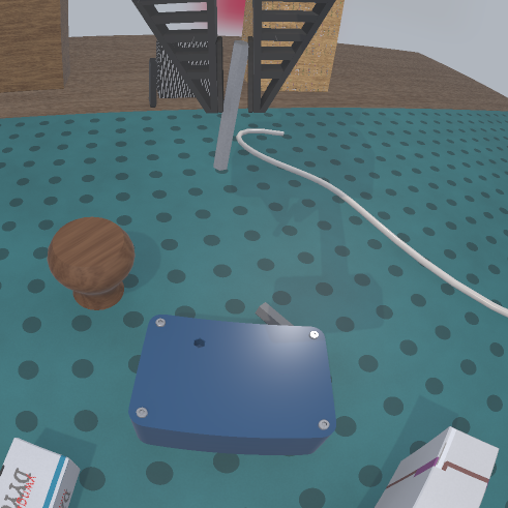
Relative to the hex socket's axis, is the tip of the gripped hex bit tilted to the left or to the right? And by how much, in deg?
left, 4 deg
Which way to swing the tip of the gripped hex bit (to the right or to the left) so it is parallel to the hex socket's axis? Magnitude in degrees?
right, 4 deg
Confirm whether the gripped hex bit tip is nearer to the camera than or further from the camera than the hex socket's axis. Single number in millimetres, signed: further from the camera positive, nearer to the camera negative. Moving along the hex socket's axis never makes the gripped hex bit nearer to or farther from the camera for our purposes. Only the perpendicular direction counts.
3
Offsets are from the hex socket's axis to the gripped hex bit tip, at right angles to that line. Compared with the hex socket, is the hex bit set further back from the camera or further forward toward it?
Further back
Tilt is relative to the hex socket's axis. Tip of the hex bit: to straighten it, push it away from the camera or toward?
Toward
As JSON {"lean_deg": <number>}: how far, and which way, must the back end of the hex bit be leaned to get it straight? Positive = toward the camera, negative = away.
{"lean_deg": -4}
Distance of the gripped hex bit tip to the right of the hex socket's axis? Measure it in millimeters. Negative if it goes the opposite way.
3
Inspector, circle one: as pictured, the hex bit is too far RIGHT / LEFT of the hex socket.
Right
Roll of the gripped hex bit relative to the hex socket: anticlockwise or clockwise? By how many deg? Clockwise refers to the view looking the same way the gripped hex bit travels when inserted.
Hard to tell from this view: probably between 4 deg clockwise and 25 deg anticlockwise. I'd look again from closer, or from another side.
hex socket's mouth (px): (199, 342)
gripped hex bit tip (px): (220, 166)
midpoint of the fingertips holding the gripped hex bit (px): (235, 108)
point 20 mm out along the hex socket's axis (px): (200, 317)
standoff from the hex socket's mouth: 89 mm
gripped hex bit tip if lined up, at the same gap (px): (209, 170)
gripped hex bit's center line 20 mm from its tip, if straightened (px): (226, 102)
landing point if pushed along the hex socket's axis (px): (206, 338)
